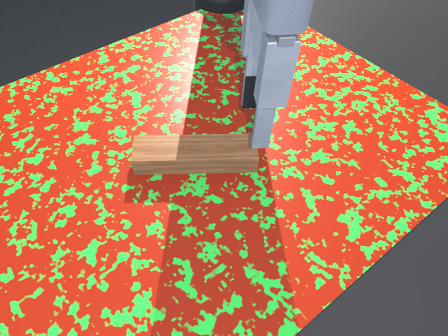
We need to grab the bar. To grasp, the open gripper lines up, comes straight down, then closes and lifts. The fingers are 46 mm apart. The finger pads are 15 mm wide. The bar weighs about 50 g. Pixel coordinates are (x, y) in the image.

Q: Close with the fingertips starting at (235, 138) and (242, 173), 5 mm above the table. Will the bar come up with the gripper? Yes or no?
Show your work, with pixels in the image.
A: Way in: clear.
The fingers overlap it by 16 mm from their tips.
Width at the pads: 33 mm
Once gripped, the pads press on it head-on.
Weight: about 50 g
Center of mass: (195, 153), 44 mm horizontally from the middle of where it's gripped
The pads can hold that.
Answer: Yes
